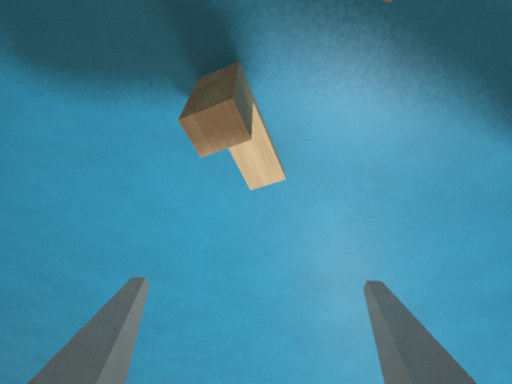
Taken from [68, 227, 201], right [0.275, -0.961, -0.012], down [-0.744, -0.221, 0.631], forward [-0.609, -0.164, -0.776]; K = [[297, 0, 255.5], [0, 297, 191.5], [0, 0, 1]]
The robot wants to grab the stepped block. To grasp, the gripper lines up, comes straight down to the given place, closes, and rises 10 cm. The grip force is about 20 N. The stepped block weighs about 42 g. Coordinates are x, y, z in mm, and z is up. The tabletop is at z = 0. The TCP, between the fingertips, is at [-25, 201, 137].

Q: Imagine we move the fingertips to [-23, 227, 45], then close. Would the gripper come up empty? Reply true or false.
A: true
